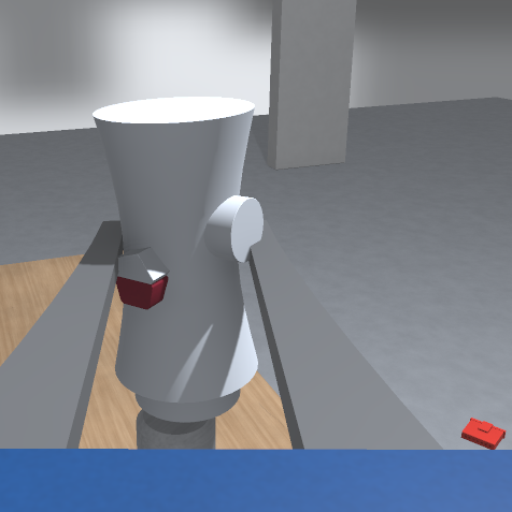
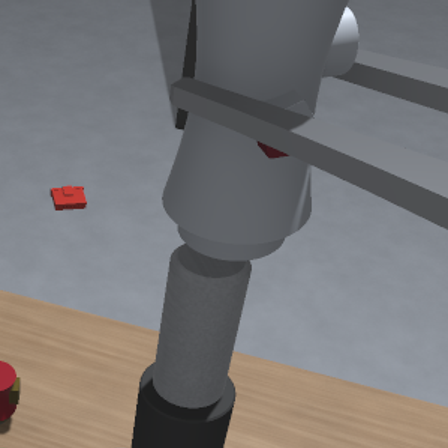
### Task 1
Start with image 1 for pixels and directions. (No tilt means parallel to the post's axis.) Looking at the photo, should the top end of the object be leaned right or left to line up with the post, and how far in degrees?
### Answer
Right, 2°

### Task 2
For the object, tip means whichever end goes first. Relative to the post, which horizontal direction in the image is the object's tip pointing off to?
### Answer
Right

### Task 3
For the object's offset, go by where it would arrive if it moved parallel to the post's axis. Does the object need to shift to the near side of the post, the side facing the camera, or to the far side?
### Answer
far

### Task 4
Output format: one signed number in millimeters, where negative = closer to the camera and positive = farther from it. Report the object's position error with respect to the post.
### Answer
-2

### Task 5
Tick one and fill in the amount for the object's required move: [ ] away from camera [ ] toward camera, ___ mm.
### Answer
Away from camera, 2 mm

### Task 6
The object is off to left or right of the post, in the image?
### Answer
Right

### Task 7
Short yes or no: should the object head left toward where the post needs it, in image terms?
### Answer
Yes
